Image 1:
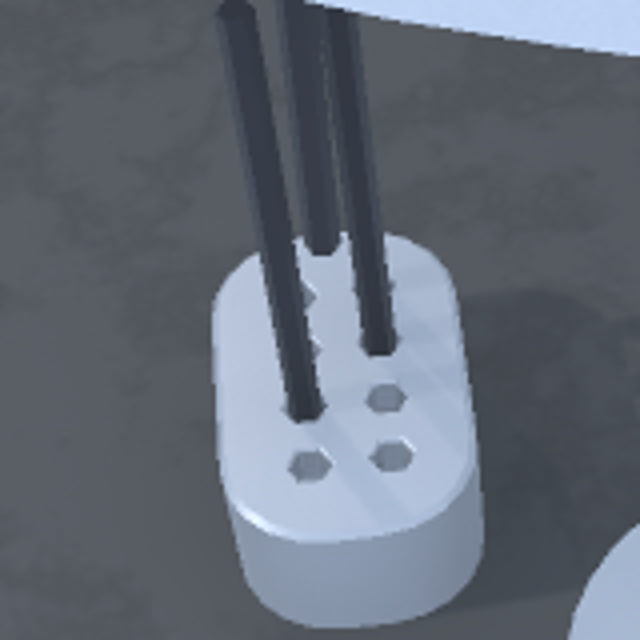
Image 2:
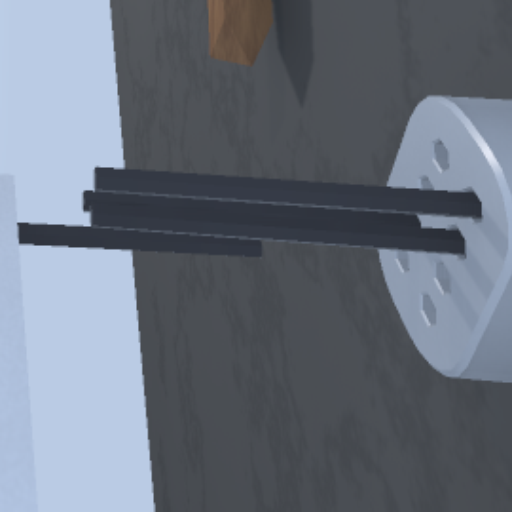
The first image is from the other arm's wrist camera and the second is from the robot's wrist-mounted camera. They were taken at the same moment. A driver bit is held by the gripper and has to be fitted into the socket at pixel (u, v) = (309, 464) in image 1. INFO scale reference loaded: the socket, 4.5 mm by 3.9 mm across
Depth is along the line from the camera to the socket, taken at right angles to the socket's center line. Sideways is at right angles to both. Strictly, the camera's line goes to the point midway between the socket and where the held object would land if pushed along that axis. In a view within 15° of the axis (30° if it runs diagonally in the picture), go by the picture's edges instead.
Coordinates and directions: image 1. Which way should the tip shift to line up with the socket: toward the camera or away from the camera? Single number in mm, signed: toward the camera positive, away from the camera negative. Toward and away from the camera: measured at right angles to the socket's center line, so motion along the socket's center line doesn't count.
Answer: 6

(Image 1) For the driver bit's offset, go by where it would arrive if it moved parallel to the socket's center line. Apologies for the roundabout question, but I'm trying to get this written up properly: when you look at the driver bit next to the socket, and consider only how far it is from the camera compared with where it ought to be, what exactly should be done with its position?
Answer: Move it closer to the camera
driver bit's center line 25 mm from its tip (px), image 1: [300, 40]
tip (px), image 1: [323, 245]
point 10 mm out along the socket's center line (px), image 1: [298, 402]

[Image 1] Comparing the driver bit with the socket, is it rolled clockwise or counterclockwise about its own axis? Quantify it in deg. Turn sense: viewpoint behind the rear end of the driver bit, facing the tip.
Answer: Can't tell exactly from this view: somewhere between 30° clockwise and 1° clockwise. I'd look again from closer, or from another side.

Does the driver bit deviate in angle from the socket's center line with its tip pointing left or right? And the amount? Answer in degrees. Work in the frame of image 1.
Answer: left, 2°

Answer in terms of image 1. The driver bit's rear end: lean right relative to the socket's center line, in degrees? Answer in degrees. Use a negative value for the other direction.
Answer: 2
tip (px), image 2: [259, 246]
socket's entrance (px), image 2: [401, 257]
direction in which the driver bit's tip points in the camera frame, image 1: [0.02, 0.60, 0.80]
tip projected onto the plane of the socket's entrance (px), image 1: [349, 414]
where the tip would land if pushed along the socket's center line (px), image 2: [424, 259]

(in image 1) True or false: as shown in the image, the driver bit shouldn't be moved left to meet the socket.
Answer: False

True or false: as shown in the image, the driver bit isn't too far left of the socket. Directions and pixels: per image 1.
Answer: True
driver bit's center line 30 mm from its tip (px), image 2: [71, 236]
